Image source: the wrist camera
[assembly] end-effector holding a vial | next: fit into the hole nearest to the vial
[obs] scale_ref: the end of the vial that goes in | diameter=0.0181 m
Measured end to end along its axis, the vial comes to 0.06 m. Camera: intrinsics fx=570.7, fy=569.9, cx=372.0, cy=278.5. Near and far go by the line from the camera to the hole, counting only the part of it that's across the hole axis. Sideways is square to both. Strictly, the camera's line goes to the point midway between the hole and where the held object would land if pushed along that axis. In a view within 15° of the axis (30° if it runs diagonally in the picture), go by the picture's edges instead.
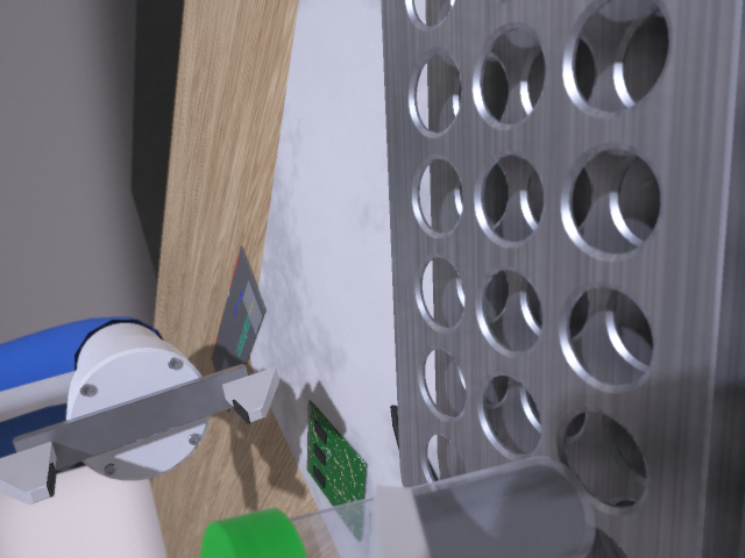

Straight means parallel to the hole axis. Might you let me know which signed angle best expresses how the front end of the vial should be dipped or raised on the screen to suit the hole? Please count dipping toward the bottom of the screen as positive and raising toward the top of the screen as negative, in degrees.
-5°

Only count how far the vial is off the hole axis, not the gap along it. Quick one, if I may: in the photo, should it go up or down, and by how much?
Up, 3.9 mm

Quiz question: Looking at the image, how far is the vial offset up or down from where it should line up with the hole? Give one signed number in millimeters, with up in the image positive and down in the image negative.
-3.9 mm

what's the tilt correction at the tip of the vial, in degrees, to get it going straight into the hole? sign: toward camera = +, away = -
+5°
